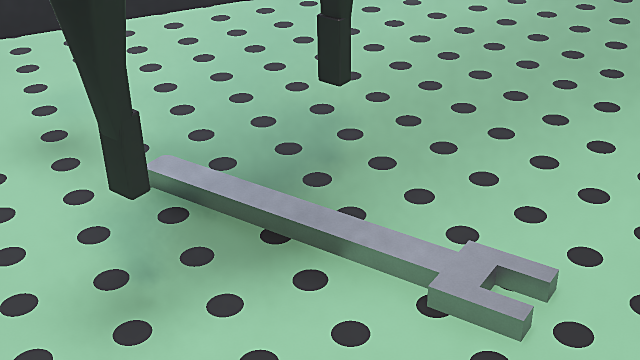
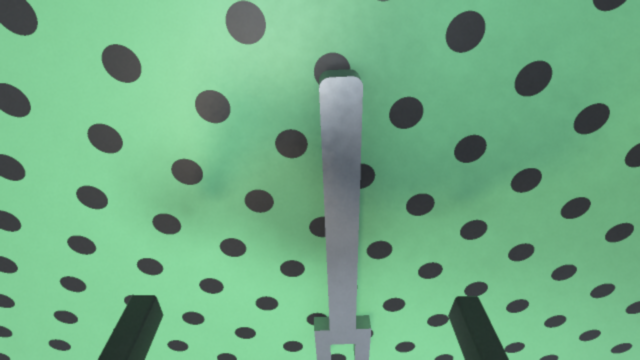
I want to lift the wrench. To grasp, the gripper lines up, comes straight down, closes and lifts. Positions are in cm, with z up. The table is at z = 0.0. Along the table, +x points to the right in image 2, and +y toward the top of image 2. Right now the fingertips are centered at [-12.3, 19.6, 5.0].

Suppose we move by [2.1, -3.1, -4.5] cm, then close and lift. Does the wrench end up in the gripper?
Yes.
